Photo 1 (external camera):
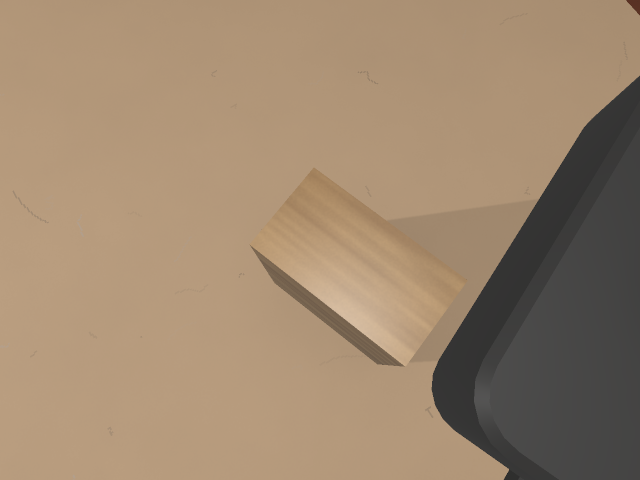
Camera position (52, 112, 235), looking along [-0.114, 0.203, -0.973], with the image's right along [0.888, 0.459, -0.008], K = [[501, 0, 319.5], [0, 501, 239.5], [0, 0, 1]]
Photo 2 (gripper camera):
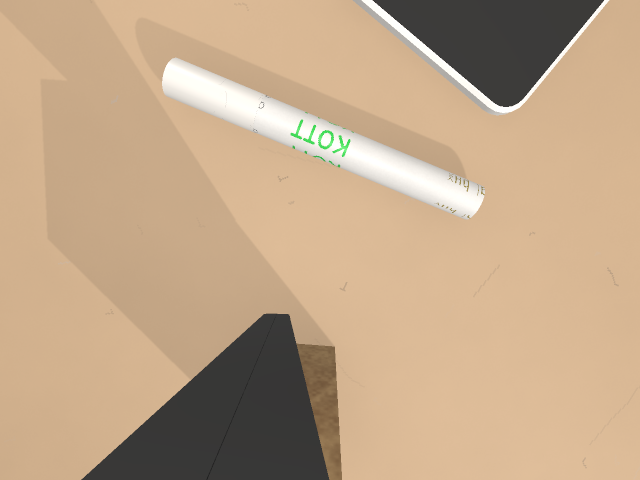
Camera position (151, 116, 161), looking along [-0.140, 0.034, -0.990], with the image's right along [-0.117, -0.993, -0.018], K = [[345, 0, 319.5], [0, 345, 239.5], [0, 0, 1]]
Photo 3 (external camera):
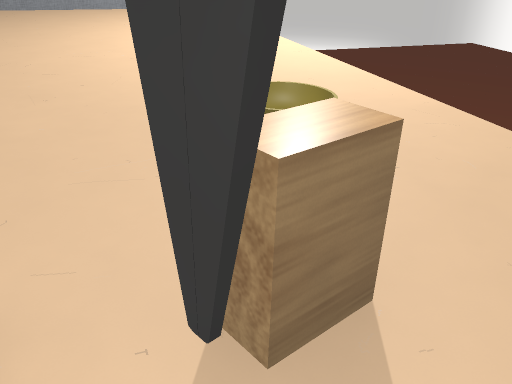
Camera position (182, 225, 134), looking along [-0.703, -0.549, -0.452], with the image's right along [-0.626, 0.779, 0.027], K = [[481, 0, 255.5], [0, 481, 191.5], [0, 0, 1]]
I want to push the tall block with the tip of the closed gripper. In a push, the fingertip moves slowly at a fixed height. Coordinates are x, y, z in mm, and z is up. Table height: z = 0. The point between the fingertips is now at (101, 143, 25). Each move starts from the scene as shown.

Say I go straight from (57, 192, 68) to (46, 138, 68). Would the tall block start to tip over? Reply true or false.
true

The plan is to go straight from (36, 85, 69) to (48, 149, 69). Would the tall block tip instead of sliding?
Yes.
